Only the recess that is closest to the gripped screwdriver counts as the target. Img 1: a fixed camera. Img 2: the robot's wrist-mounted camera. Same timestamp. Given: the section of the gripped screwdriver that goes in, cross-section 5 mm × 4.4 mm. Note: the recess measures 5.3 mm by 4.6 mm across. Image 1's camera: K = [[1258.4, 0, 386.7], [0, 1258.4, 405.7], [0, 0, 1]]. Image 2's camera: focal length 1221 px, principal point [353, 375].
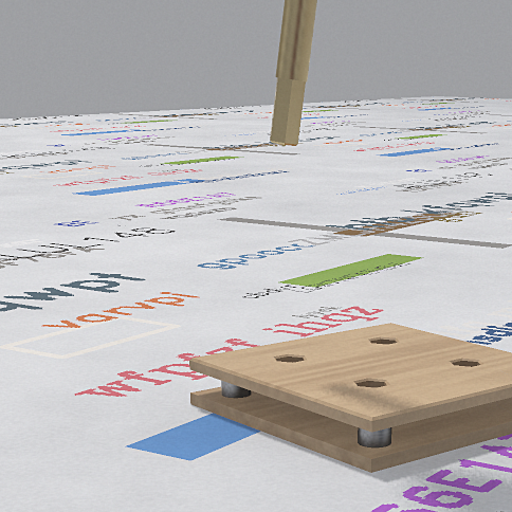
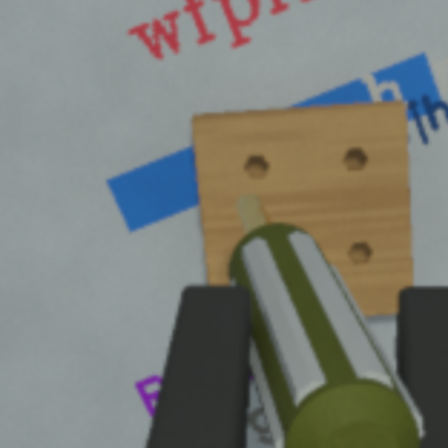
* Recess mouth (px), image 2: [256, 167]
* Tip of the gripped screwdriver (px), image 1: [283, 144]
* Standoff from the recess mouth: 35.1 mm
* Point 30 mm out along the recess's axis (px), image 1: [289, 176]
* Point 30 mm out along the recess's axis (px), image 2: [255, 197]
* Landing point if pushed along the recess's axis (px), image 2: [251, 167]
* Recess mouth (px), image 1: [290, 358]

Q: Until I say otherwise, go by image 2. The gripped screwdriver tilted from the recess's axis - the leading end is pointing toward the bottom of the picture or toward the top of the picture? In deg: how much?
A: Up, 3°

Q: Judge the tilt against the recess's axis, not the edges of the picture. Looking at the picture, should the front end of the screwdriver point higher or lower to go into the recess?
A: lower

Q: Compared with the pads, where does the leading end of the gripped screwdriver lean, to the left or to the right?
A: Left
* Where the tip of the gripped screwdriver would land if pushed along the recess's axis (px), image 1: [284, 359]

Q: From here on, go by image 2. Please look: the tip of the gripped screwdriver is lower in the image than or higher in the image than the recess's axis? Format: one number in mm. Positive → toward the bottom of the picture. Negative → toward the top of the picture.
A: 0.1
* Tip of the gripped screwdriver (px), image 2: [248, 204]
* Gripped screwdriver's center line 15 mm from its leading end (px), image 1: [295, 46]

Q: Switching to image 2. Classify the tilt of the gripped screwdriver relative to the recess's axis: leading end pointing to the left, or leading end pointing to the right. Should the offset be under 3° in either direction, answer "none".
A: Left

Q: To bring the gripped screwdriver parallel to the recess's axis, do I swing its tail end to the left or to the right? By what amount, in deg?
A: Left, 7°

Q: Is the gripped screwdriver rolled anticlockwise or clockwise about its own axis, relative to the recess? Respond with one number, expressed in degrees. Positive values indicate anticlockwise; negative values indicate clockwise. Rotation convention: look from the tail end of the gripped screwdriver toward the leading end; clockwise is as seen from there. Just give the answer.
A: -4

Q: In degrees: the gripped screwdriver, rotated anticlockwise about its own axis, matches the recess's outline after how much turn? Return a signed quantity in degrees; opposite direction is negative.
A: 4

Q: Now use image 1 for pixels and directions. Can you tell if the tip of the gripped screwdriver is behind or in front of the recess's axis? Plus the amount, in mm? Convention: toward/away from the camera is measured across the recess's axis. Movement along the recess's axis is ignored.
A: In front, 0.8 mm

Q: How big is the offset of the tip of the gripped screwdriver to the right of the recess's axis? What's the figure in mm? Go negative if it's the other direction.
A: -0.9

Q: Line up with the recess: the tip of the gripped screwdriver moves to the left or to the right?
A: Right
